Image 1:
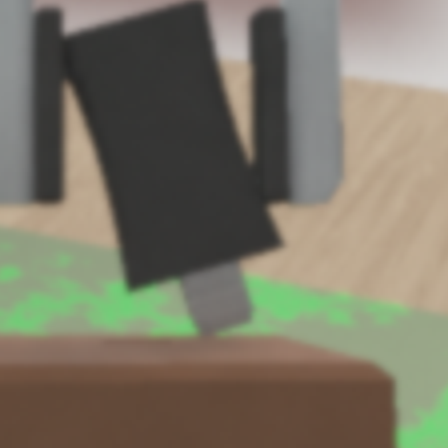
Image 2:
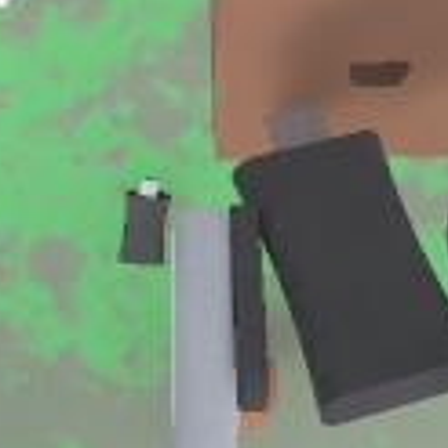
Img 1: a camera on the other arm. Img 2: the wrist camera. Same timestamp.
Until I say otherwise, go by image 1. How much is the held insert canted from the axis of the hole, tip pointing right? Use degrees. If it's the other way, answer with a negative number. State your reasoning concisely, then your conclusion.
Tip at (225, 330)
20 mm back along its center line: (151, 93)
If it were straight, that would be at (221, 80)
The difference has a component of 70.1 px left
At about 12.37 px/mm, that's 70.1 / 12.37 = 5.7 mm
Its back end leans asin(5.7 / 20) = 17° that way, so its tip points right
Answer: 17
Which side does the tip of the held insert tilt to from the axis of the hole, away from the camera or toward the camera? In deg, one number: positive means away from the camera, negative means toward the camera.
-4
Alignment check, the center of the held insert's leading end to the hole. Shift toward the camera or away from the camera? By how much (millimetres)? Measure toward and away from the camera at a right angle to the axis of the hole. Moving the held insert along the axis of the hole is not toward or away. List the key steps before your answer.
Image 1: tip at (225, 330), hole at (135, 342)
Image 2: tip at (287, 113), hole at (377, 74)
Let g be the gap along the axis, d the offset away from image 1's camera, and s the offset to the right in image 1
s ≈ 7.0 mm
In image 1 it looks 1.0 mm out along the axis: 1.0 g + 0.07 d = 1.0
In image 2 it looks 2.1 mm out along the axis: 0.7 g + 0.66 d - 0.26 s = 2.1
Solving: g = 0.6 mm, d = 5.3 mm
Answer: 5.3 mm toward
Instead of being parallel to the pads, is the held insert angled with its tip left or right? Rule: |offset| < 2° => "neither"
Right
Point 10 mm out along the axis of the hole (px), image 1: (133, 212)
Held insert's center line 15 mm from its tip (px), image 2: (349, 260)
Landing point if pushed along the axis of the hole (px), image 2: (286, 108)
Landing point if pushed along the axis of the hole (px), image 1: (225, 338)
